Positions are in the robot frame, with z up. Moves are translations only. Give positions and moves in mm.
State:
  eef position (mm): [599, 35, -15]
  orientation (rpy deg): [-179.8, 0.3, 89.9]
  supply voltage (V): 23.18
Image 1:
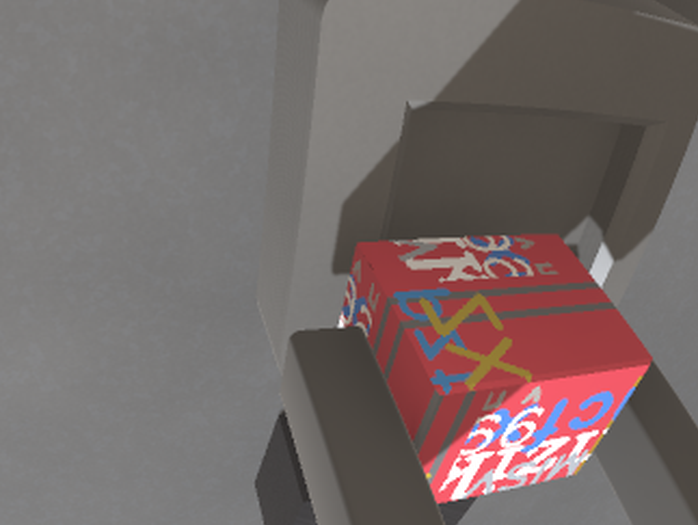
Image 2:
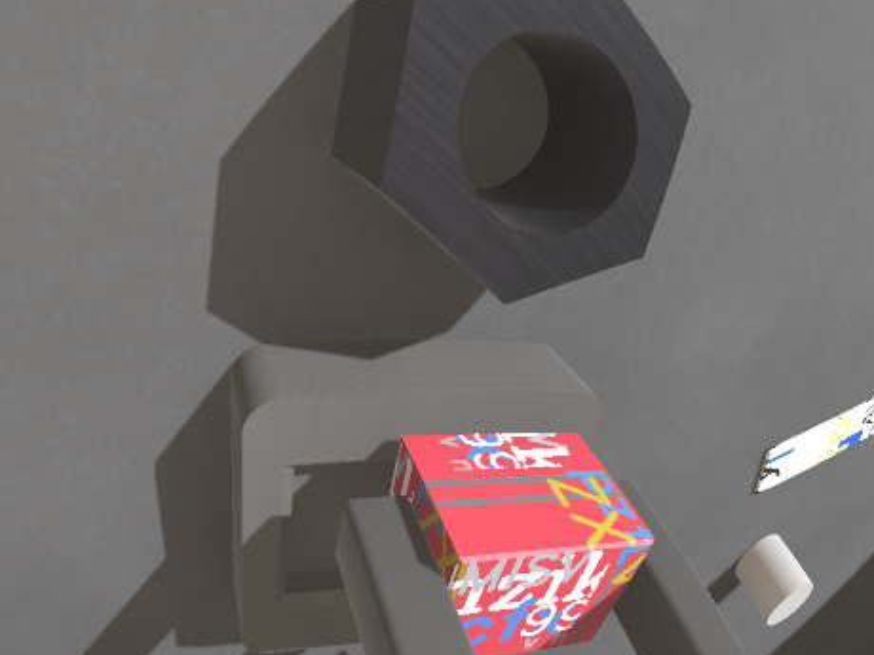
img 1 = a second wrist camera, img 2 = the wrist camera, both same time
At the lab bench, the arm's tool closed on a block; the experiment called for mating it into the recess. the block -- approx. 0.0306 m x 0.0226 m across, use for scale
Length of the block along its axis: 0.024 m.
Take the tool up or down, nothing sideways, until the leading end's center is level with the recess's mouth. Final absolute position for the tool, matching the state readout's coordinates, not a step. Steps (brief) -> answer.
Now at [599, 35, -15]
Move by [0, 0, -2]
x: 599 + 0 = 599
y: 35 + 0 = 35
z: -15 - 2 = -17
So: [599, 35, -17]
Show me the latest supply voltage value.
23.18 V
